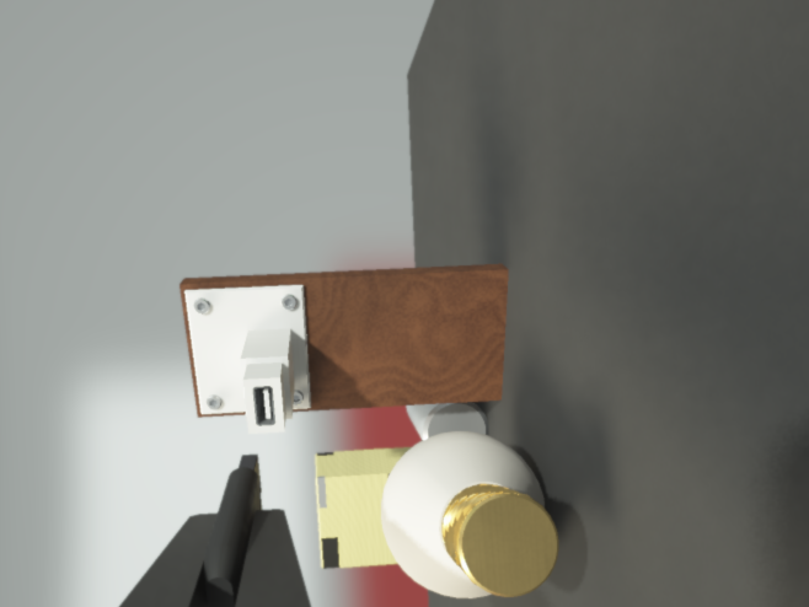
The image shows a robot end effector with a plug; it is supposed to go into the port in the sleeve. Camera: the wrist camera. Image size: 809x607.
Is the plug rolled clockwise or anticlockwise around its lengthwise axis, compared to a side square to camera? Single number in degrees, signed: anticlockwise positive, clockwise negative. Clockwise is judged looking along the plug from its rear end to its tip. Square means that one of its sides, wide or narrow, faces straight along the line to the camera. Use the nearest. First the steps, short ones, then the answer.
Across its tip, its midline runs from [243, 473] to [260, 472]
Square to the camera, that would run from [243, 471] to [260, 474]
So it's rolled about 17° anticlockwise
Answer: +17

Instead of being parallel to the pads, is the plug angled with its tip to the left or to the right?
Right

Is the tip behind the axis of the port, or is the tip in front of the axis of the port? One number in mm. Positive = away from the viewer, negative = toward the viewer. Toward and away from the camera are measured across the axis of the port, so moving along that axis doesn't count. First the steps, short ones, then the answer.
Tip at [252, 473], port at [264, 406]
Gap along the axis ≈ 31.2 mm
Pushed straight in, it lands at [260, 421]
Its miss has a component of 15.9 px away from the viewer
Scale that way ≈ 2.84 px/mm
Offset = 15.9 / 2.84 = 5.6 mm
Answer: +5.6

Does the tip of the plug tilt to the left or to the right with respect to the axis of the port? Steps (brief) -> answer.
Tip at [252, 473]
50 mm back along its center line: [221, 599]
If it were straight, that would be at [230, 601]
The difference has a component of 9.8 px to the left
At about 4.98 px/mm, that's 9.8 / 4.98 = 2.0 mm
Its rear end leans asin(2.0 / 50) = 2° that way, so its tip points to the right
Answer: Right

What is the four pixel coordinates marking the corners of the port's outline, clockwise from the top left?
[254, 388], [270, 387], [273, 423], [258, 424]

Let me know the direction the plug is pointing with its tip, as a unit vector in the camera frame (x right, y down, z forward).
[-0.04, -0.36, 0.93]

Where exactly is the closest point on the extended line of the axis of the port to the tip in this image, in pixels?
[256, 455]
